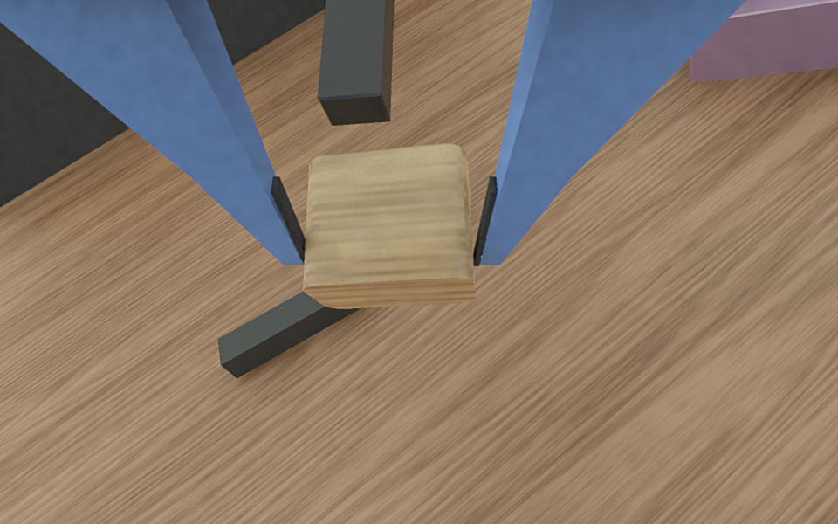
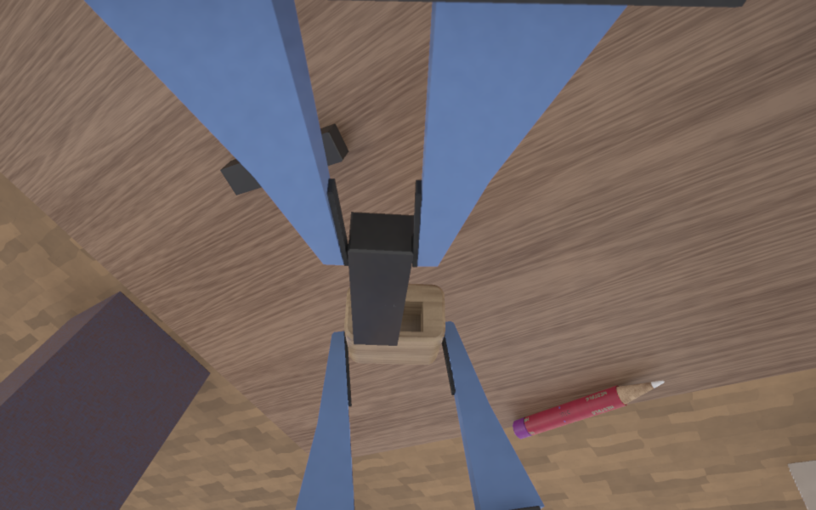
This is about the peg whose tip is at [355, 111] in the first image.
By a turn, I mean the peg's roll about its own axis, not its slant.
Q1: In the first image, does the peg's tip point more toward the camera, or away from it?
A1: Toward
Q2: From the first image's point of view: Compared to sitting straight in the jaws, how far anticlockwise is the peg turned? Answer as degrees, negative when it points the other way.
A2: 0
